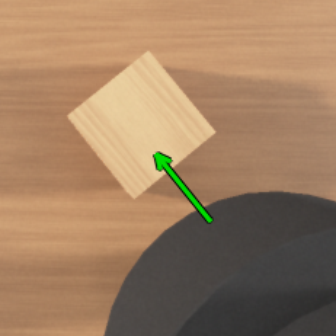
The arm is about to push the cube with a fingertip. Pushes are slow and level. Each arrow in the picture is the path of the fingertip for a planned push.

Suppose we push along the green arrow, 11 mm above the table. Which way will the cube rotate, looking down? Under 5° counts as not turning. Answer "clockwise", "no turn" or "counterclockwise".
no turn
